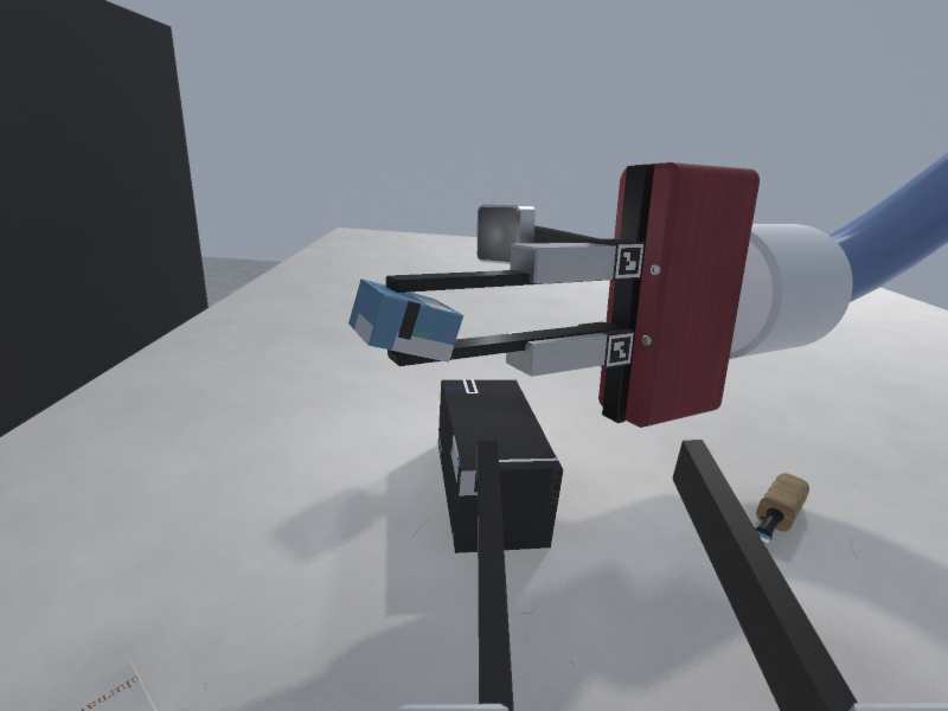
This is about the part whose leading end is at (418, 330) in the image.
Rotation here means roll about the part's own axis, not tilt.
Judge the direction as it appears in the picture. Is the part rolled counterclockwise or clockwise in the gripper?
clockwise
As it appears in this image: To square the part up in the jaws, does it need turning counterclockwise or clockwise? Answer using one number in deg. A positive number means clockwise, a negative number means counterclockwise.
-17.6
